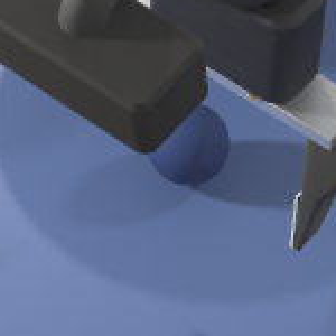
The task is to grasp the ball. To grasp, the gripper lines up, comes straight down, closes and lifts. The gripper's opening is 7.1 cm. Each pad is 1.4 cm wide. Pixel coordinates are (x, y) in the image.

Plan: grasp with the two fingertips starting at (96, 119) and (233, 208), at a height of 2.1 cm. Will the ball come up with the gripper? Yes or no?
No
